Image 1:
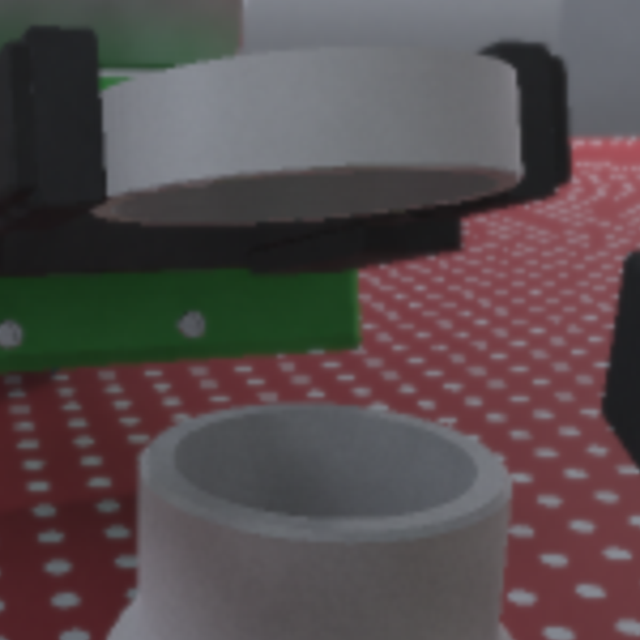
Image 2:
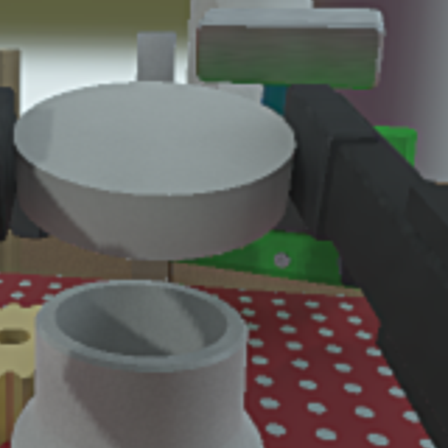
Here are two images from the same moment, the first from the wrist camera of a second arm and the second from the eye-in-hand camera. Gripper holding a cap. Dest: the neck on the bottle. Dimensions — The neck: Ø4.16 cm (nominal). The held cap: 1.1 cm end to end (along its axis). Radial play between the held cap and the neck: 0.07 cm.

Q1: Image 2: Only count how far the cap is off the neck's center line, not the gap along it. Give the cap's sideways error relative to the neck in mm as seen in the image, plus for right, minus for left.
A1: +1.0 mm

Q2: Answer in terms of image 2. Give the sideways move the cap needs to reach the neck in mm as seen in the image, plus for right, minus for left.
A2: -1.0 mm

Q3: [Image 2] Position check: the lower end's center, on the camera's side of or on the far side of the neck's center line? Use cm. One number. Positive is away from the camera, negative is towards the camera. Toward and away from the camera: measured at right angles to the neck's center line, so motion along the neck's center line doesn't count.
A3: -0.73

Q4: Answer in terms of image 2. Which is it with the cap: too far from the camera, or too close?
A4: Too close to the camera, 7.3 mm.

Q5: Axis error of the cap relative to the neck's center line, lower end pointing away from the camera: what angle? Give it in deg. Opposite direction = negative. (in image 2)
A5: 16

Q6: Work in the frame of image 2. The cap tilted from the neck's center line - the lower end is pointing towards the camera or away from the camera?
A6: Away

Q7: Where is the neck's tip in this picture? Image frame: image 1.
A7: [322, 458]

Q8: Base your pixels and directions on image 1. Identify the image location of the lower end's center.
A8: [301, 200]

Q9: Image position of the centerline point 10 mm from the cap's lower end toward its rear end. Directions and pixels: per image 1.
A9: [296, 111]

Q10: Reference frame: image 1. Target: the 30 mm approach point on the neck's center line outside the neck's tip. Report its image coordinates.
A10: [335, 193]

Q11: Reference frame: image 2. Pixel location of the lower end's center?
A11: [149, 184]

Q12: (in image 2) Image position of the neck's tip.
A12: [140, 316]

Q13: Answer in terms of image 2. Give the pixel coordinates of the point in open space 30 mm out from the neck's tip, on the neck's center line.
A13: [144, 167]

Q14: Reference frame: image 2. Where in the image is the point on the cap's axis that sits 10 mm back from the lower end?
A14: [151, 134]

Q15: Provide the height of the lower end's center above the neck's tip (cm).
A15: 2.82

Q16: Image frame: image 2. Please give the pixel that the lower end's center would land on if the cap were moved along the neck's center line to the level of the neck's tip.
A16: [144, 332]

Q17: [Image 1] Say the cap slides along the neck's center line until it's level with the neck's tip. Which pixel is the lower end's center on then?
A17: [292, 437]
